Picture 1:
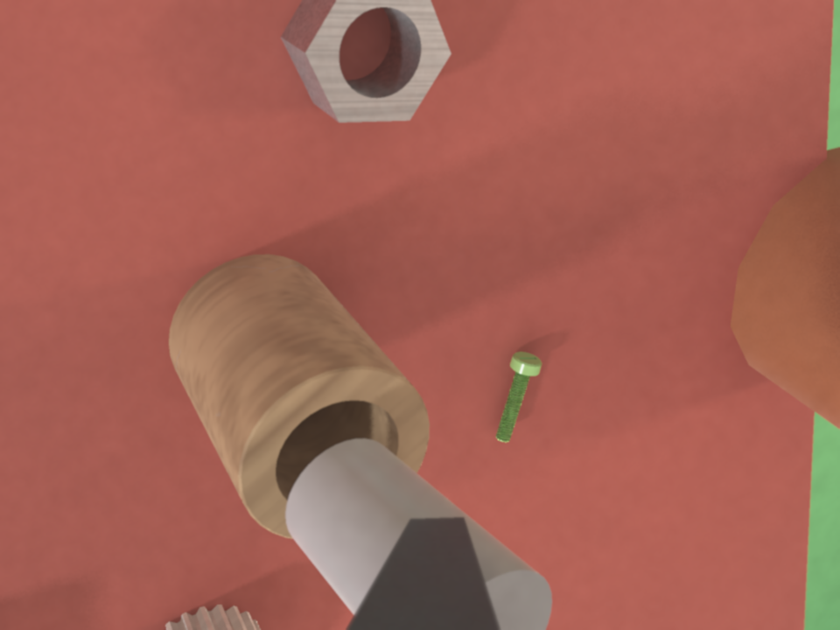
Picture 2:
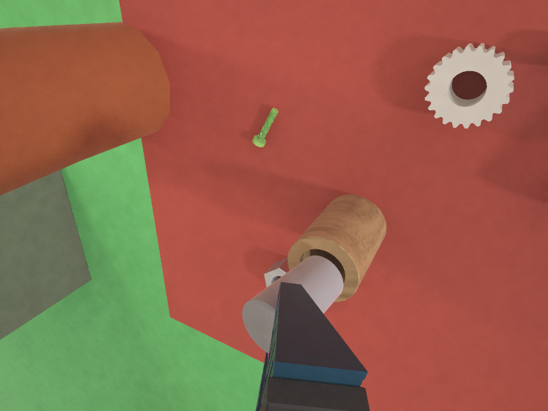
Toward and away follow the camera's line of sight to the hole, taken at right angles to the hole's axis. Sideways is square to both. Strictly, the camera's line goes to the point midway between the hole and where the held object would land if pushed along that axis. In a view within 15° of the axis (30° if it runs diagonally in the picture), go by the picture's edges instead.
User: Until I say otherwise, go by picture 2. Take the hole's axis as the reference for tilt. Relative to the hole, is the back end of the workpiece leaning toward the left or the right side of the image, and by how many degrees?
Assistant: Toward the left side, 9 degrees

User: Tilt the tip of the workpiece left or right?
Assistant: Left

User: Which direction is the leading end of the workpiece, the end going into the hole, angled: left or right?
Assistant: right

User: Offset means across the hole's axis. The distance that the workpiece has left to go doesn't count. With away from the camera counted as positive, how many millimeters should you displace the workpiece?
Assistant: 3 mm

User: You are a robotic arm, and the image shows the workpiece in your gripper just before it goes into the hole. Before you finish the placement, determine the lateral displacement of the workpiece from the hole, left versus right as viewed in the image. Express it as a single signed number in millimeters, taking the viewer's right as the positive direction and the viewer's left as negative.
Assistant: +2 mm

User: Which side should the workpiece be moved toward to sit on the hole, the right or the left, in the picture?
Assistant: left

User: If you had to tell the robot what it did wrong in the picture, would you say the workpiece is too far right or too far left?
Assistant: I'd say it's too far right.
